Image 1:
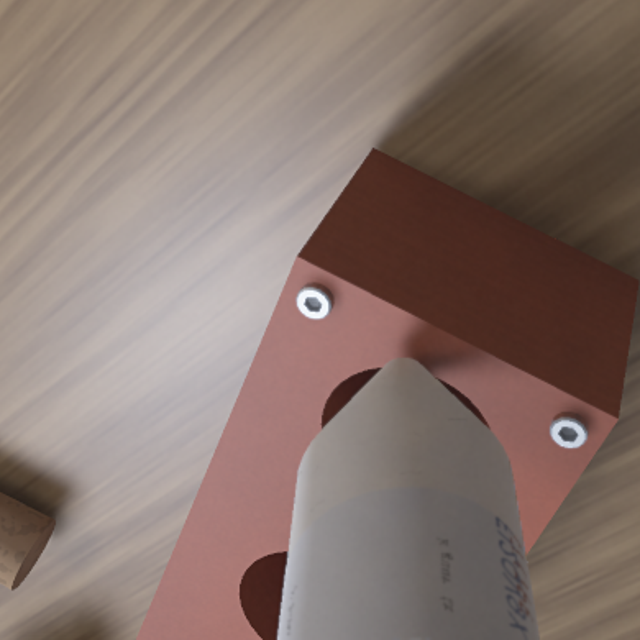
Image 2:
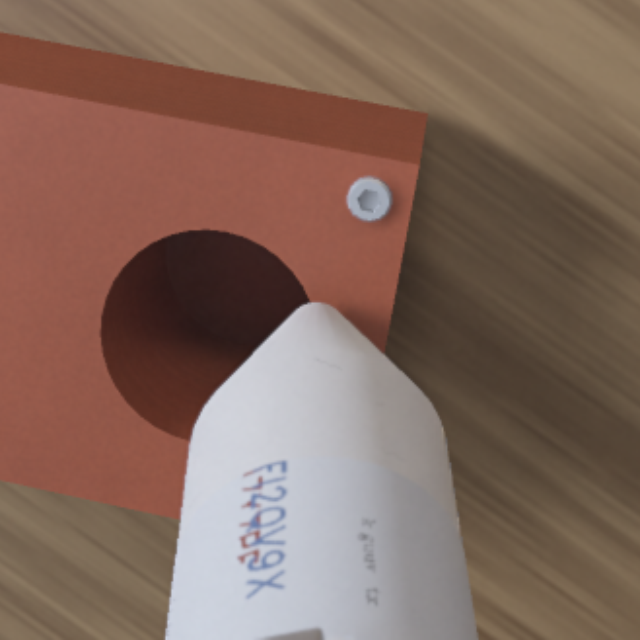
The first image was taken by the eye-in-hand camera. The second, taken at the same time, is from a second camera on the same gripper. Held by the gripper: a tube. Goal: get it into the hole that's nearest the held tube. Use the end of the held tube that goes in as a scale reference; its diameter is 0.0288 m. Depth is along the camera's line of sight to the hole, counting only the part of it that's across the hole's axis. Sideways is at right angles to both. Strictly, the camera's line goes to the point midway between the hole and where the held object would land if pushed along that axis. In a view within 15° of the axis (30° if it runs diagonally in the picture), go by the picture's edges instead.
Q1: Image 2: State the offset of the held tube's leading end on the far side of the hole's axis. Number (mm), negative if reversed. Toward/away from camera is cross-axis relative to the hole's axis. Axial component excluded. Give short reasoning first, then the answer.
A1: Image 2: tip at (316, 326), hole at (208, 337)
Image 1: tip at (403, 377), hole at (407, 442)
Let g be the gap along the axis, d the offset away from image 2's camera, and s the offset to the right in image 2
s ≈ 12.3 mm
In image 2 it looks -8.2 mm out along the axis: 0.38 g + 0.92 d - 0.08 s = -8.2
In image 1 it looks -8.7 mm out along the axis: 0.68 g + 0.24 d - 0.69 s = -8.7
Solving: g = 2.9 mm, d = -9.0 mm
Final answer: -9.0
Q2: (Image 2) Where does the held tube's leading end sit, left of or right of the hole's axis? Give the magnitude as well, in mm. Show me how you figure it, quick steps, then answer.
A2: Tip at (316, 326), hole at (208, 337)
Gap along the axis ≈ 2.8 mm
Pushed straight in, it lands at (318, 319)
Its miss has a component of 92.5 px right
Scale that way ≈ 7.52 px/mm
Offset = 92.5 / 7.52 = 12.3 mm
Final answer: right, 12.3 mm
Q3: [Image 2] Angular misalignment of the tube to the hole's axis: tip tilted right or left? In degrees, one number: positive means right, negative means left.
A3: -12
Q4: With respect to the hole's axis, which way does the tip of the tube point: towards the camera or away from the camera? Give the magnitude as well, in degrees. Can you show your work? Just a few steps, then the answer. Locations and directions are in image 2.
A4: Tip at (316, 326)
30 mm back along its center line: (318, 483)
If it were straight, that would be at (285, 418)
The difference has a component of 49.3 px away from the camera
At about 8.76 px/mm, that's 49.3 / 8.76 = 5.6 mm
Its rear end leans asin(5.6 / 30) = 11° that way, so its tip points towards the camera
Final answer: towards, 11 degrees
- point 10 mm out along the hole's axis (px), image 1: (390, 484)
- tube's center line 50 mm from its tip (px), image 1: (408, 631)
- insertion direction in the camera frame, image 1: [0.26, -0.41, 0.87]
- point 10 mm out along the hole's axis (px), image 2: (192, 364)
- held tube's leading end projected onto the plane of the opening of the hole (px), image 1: (408, 366)
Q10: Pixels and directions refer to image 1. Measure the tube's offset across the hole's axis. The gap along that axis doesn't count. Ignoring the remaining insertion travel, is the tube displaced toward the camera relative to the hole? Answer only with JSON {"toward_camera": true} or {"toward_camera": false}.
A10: {"toward_camera": true}
